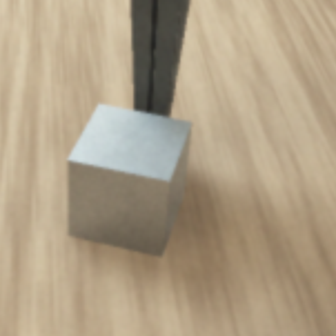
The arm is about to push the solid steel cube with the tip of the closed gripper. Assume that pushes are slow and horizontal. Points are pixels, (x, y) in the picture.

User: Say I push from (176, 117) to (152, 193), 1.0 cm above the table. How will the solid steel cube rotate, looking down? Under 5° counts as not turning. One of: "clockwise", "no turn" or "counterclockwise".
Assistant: clockwise
